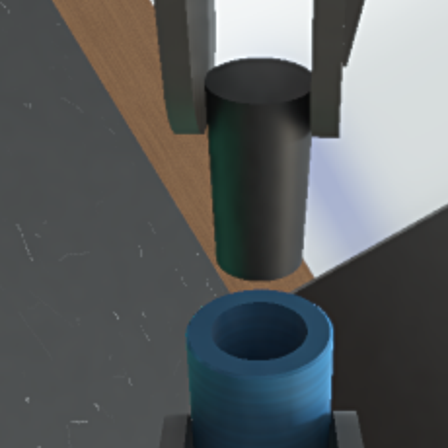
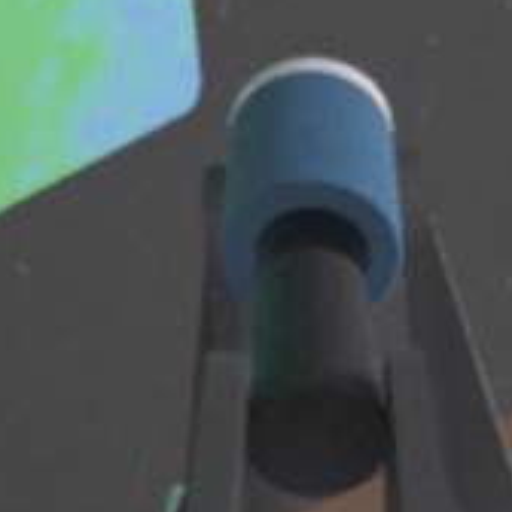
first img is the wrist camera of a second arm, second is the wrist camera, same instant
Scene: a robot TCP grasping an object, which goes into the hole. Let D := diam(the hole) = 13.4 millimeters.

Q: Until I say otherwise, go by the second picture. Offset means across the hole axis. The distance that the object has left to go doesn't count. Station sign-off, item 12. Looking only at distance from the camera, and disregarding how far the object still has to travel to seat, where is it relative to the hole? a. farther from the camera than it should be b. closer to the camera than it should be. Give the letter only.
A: b

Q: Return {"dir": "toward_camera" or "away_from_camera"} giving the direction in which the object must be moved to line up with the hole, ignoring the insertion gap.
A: {"dir": "away_from_camera"}

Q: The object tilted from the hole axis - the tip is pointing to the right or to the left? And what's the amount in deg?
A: 0.9° left

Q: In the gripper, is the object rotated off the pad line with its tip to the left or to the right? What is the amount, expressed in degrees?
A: 0.9° left
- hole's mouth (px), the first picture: (259, 330)
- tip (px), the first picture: (259, 256)
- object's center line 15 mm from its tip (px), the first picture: (259, 156)
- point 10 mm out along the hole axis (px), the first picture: (258, 270)
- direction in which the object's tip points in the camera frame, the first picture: [0.00, 0.78, 0.63]
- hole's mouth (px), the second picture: (311, 257)
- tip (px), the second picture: (311, 292)
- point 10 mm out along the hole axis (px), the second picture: (311, 308)
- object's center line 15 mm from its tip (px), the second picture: (314, 378)
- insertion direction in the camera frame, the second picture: [0.01, -0.56, 0.83]
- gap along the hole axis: 10.6 mm
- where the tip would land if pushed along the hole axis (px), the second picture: (310, 239)
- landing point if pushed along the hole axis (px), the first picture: (260, 320)

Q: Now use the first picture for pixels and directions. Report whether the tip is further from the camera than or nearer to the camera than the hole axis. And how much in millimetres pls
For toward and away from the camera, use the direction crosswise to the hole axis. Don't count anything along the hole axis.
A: 2.4 mm further

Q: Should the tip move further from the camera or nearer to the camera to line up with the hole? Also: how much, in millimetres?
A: 2.4 mm nearer
